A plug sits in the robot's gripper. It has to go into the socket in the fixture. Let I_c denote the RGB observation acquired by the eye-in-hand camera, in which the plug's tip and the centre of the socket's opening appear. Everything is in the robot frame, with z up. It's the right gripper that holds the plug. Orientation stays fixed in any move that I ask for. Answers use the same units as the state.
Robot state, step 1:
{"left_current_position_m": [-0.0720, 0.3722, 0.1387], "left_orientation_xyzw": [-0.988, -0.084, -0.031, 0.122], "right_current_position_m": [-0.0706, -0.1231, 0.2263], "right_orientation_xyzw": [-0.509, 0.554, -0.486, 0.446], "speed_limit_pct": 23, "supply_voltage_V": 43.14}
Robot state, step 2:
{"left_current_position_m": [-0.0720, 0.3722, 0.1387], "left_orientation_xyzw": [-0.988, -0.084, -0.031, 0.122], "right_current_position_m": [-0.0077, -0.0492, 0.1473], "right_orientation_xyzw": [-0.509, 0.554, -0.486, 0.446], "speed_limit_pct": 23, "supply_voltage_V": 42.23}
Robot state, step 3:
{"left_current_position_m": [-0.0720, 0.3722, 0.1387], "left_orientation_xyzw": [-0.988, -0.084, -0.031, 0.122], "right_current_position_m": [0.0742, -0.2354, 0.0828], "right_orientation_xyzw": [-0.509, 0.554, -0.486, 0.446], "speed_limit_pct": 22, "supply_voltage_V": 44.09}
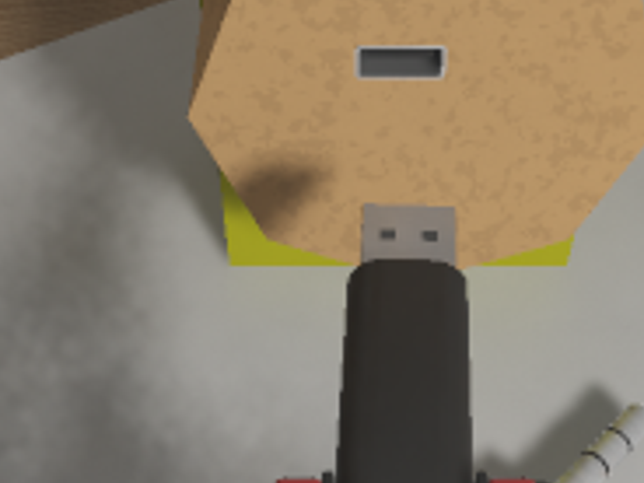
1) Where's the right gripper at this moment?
[0.0742, -0.2354, 0.0828]

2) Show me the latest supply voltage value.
44.09 V

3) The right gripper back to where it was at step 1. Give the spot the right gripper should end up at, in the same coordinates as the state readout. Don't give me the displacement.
[-0.0706, -0.1231, 0.2263]

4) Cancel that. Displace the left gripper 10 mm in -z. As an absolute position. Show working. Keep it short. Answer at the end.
Now at [-0.0720, 0.3722, 0.1387]
Move by [0.0000, 0.0000, -0.0100]
x: -0.0720 + 0.0000 = -0.0720
y: 0.3722 + 0.0000 = 0.3722
z: 0.1387 - 0.0100 = 0.1287
Answer: [-0.0720, 0.3722, 0.1287]
